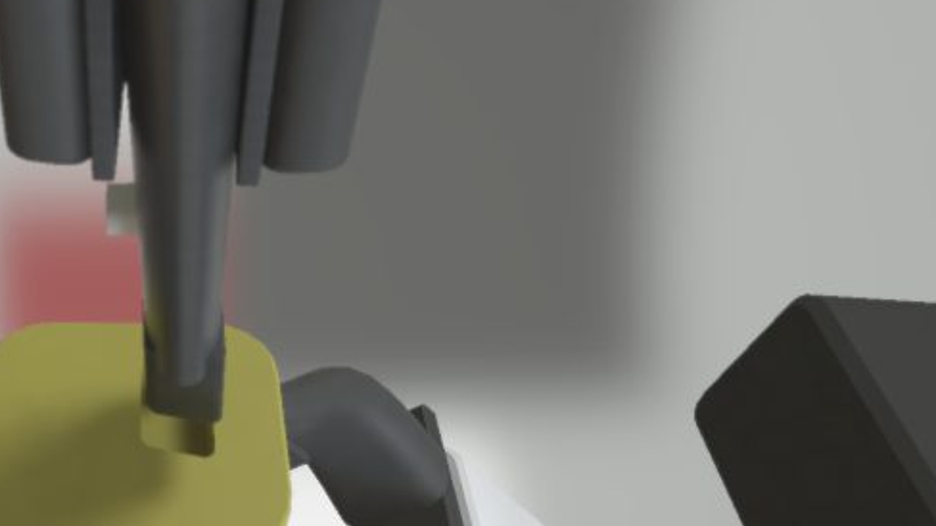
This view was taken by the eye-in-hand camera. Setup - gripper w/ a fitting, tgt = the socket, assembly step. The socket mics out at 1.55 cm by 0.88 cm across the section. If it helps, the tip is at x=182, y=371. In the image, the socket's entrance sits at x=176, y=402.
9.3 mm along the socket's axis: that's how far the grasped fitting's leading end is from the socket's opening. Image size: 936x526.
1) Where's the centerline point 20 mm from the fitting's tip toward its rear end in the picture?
x=182, y=246

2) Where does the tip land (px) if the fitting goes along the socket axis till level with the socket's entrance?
x=178, y=418

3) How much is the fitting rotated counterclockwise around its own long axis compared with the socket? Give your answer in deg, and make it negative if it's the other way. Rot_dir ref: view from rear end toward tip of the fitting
0

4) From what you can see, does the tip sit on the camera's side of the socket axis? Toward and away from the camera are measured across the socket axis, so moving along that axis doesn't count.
Yes

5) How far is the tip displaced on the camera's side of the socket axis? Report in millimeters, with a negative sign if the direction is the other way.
+2.2

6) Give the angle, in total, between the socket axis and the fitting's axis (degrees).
3
